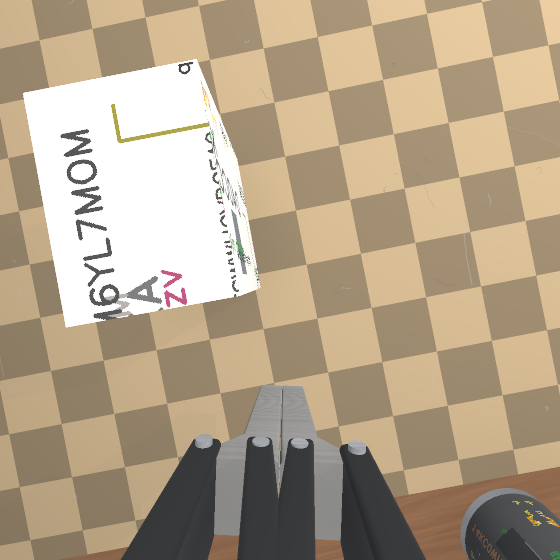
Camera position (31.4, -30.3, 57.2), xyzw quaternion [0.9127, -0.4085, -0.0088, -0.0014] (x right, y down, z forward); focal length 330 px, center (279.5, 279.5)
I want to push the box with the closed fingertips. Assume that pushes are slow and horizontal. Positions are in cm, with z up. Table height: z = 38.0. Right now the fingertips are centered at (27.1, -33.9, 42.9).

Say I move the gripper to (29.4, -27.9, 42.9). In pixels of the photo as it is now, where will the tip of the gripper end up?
(214, 274)

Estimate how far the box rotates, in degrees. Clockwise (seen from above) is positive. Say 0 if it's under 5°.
0

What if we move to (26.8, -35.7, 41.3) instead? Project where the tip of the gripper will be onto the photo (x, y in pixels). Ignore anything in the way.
(305, 423)

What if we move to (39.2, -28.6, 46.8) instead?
(412, 52)
